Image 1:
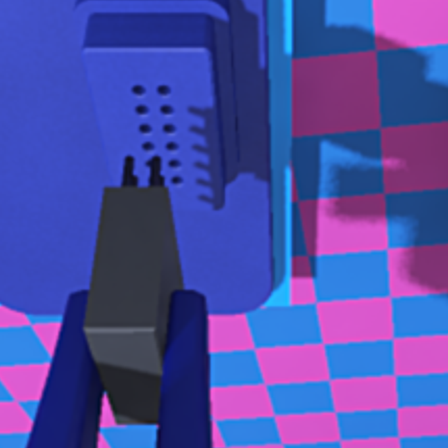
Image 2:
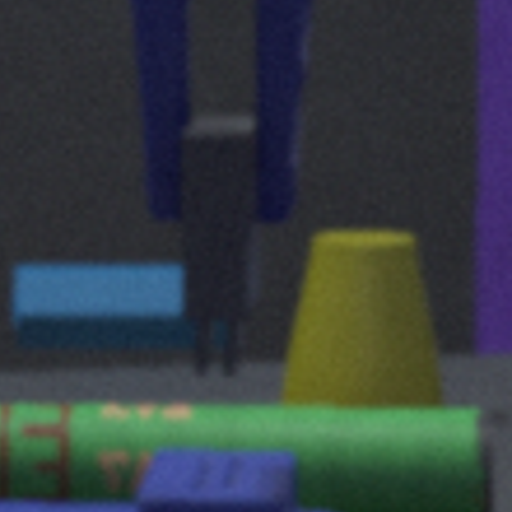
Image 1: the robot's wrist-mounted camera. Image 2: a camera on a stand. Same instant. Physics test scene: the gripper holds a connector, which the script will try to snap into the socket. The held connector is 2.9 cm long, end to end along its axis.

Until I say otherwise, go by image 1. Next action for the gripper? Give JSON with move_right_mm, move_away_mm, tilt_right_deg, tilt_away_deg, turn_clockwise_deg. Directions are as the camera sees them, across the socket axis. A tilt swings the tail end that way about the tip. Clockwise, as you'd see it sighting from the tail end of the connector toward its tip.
{"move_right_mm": 0.0, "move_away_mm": 0.1, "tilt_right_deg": 0, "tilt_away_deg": 0, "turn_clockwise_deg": 0}
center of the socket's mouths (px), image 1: (159, 138)
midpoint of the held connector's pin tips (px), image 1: (151, 205)
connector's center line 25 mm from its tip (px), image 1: (136, 357)
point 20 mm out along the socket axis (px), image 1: (147, 244)
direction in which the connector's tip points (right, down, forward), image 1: [-0.01, -0.84, 0.55]
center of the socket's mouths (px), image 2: (218, 473)
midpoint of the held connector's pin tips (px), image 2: (219, 364)
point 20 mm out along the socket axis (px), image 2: (219, 307)
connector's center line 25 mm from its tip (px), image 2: (221, 156)
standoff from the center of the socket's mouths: 13.2 mm
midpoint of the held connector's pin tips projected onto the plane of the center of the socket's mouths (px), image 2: (218, 473)
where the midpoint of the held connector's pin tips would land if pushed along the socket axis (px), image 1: (159, 138)
